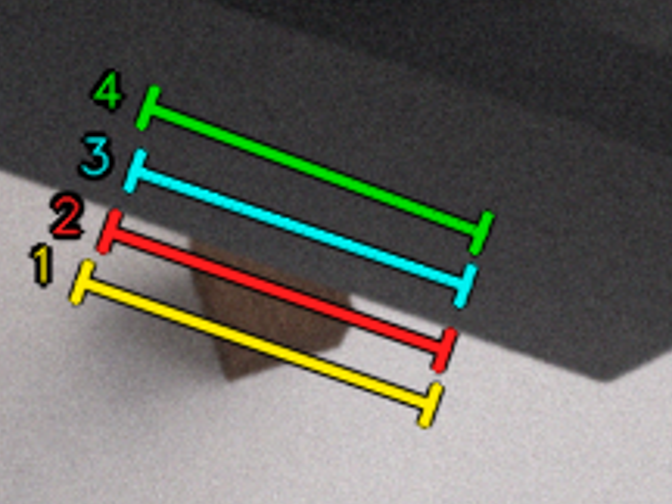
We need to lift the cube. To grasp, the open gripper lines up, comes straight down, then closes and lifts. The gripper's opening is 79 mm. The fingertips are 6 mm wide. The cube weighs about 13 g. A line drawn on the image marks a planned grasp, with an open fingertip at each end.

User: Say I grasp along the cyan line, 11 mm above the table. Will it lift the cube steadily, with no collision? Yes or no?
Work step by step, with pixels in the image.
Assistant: Open fingertips: (134, 170) and (465, 285)
Way in: clear.
The fingers overlap it by 17 mm from their tips.
They meet a corner or a slope.
That's too steep for friction to hold.
Answer: No
